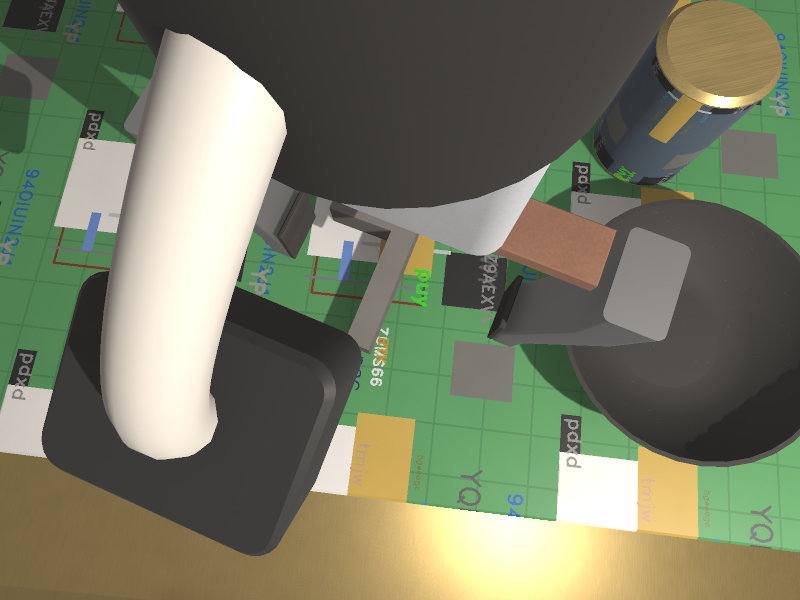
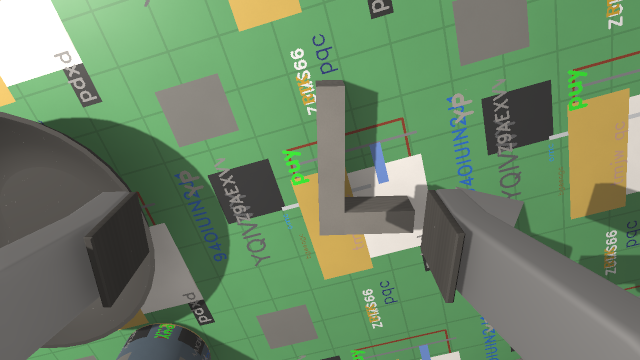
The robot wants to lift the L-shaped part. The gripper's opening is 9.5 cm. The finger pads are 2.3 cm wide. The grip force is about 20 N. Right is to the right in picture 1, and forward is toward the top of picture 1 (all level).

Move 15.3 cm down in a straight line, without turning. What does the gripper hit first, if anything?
The table
